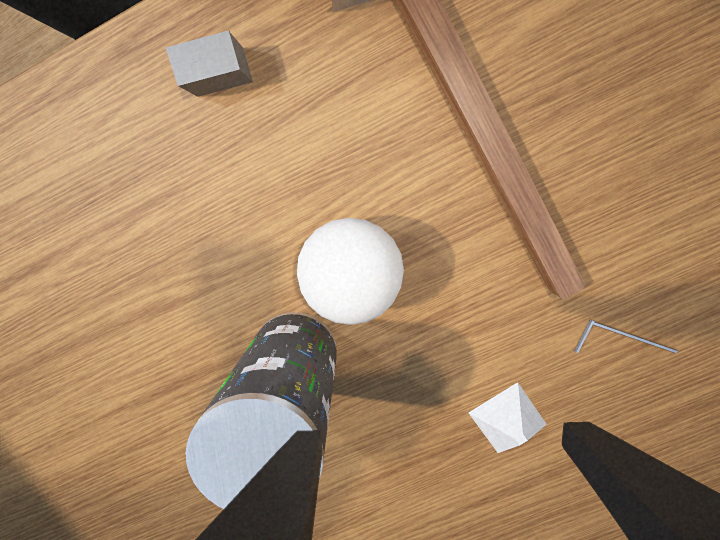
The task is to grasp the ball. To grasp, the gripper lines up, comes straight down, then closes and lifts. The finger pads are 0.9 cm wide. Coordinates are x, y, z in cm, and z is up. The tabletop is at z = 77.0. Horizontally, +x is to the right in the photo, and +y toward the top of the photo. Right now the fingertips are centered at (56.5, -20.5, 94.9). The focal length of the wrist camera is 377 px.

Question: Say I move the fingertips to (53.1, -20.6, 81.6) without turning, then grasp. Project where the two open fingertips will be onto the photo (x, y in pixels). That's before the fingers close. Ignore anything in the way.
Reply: (288, 306) and (401, 302)

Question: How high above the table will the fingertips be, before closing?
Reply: 4.6 cm

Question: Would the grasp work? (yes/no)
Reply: no

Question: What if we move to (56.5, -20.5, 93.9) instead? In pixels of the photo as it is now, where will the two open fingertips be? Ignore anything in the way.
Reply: (324, 421) and (546, 414)

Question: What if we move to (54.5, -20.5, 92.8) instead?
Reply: (272, 401) and (476, 395)
